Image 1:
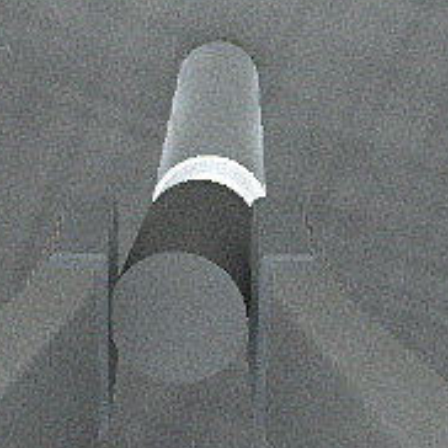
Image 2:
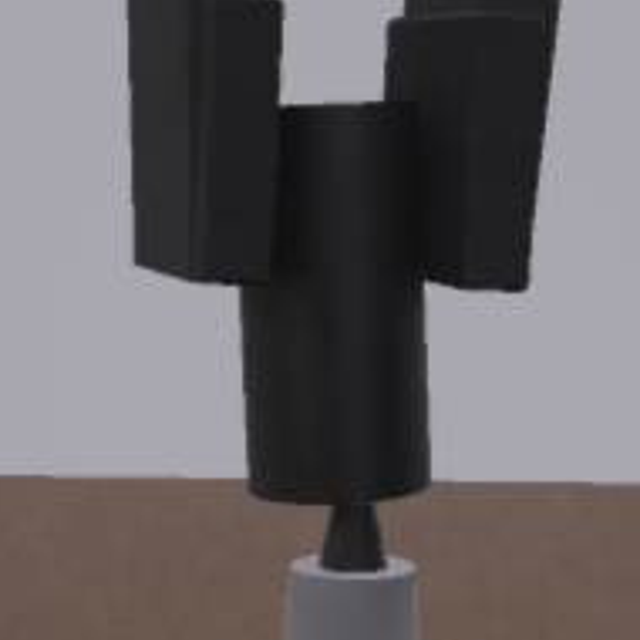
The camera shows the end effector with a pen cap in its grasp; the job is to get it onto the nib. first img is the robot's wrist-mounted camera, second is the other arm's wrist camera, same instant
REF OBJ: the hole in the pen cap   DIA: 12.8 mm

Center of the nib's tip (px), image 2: [353, 501]
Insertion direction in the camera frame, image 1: [0.03, -0.31, 0.95]
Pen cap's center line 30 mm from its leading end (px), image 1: [179, 311]
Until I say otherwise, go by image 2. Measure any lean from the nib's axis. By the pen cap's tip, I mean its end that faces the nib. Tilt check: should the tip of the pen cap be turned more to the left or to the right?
left
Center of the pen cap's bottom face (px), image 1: [200, 235]
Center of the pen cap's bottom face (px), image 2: [340, 488]
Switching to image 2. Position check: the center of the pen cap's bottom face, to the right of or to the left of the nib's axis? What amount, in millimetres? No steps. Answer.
Left, 1.2 mm
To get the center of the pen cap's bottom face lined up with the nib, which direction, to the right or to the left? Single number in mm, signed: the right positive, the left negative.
1.2
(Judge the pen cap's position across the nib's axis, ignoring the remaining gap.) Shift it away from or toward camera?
Toward
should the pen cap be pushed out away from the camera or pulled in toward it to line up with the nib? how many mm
pulled in toward the camera, 0.9 mm
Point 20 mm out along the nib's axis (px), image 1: [203, 292]
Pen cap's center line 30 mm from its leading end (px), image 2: [325, 134]
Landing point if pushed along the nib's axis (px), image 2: [340, 499]
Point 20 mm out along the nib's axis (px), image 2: [357, 265]
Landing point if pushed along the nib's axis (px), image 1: [200, 233]
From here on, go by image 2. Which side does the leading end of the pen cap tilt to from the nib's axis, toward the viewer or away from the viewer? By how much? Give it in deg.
Away, 0.5 degrees
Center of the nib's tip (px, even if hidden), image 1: [206, 242]
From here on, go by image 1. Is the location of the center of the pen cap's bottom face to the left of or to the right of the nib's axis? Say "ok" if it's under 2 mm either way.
ok
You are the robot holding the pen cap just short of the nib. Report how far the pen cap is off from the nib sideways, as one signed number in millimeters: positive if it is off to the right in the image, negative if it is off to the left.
-0.9 mm
